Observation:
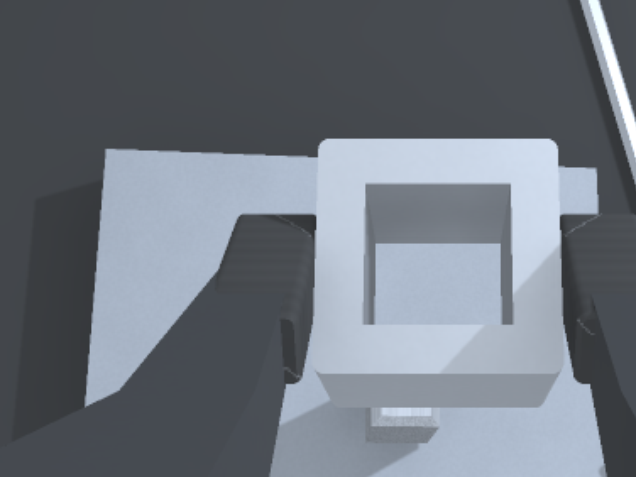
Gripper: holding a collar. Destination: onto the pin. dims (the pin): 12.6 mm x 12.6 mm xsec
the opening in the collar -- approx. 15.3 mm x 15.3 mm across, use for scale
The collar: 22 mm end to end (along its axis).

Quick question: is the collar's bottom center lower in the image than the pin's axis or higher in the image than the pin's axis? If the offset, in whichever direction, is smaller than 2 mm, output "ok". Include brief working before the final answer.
Bottom at (438, 303), pin at (406, 390)
Gap along the axis ≈ 75.1 mm
Pushed straight on, it lands at (393, 404)
Its miss has a component of 13.5 px down in the image
Scale that way ≈ 5.41 px/mm
Offset = 13.5 / 5.41 = 2.5 mm
So: Lower
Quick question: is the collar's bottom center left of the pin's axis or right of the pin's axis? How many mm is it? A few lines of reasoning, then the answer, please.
Bottom at (438, 303), pin at (406, 390)
Gap along the axis ≈ 75.1 mm
Pushed straight on, it lands at (393, 404)
Its miss has a component of 13.3 px left
Scale that way ≈ 5.45 px/mm
Offset = 13.3 / 5.45 = 2.4 mm
So: 2.4 mm left
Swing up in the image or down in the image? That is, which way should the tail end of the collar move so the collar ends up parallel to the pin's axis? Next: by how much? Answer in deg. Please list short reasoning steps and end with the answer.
Bottom at (438, 303)
20 mm back along its center line: (438, 257)
If it were straight, that would be at (458, 257)
The difference has a component of 0.1 px down in the image
At about 9.13 px/mm, that's 0.1 / 9.13 = 0.0 mm
Its tail end leans asin(0.0 / 20) = 0° that way
So: 0 deg
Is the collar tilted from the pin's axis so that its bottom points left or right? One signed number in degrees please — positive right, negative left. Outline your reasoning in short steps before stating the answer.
Bottom at (438, 303)
20 mm back along its center line: (438, 257)
If it were straight, that would be at (458, 257)
The difference has a component of 20.6 px left
At about 9.45 px/mm, that's 20.6 / 9.45 = 2.2 mm
Its tail end leans asin(2.2 / 20) = 6° that way, so its bottom points right
So: 6
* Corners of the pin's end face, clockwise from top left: (381, 365), (431, 366), (431, 416), (381, 415)
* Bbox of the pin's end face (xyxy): [381, 365, 431, 416]
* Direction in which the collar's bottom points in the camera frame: [0.00, 0.27, 0.96]
